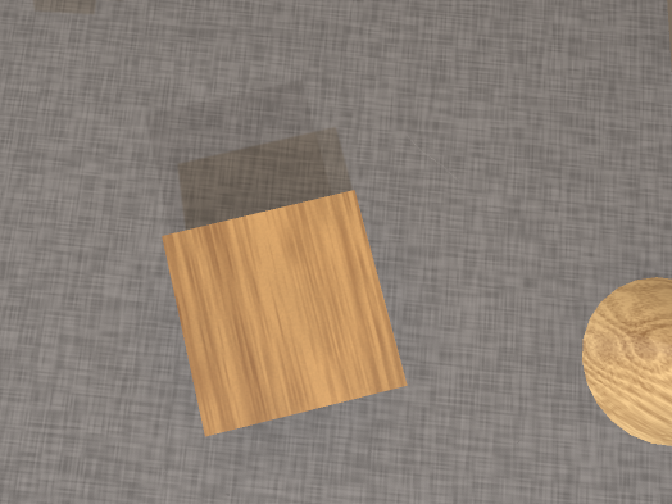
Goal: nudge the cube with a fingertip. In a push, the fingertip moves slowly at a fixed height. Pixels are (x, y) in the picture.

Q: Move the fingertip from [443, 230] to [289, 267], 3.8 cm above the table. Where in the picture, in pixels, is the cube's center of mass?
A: [282, 315]

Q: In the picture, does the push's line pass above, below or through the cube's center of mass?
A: Above it

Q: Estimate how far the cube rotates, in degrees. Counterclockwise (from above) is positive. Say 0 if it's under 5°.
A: 21
